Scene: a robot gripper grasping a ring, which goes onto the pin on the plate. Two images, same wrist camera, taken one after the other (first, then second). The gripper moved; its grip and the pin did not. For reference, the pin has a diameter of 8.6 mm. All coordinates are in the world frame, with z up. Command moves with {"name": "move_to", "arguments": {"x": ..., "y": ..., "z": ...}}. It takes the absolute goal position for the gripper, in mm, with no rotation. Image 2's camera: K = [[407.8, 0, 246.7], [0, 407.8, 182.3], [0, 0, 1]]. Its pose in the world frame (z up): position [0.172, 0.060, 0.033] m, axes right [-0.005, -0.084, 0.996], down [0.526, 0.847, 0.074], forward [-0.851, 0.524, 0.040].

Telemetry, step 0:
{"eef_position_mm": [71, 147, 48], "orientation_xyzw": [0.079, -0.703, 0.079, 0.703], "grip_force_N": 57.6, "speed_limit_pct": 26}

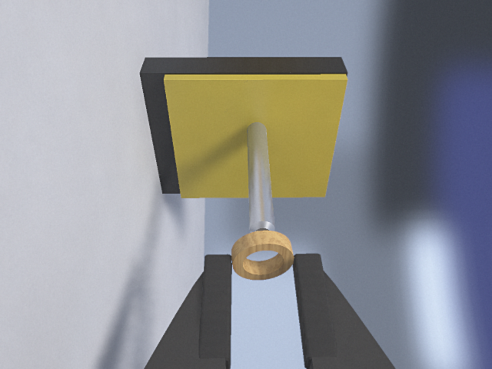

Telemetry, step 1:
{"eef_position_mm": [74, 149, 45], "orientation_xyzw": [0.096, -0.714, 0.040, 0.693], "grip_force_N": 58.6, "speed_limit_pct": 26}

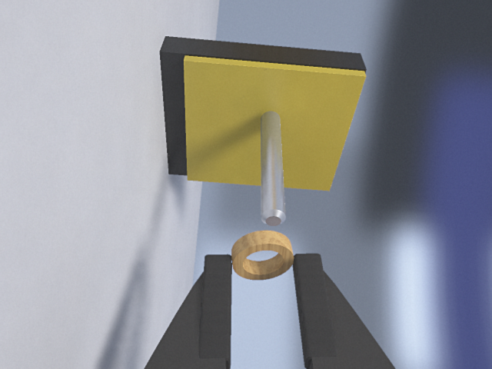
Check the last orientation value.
[0.096, -0.714, 0.040, 0.693]
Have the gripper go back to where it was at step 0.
{"name": "move_to", "arguments": {"x": 71, "y": 147, "z": 48}}
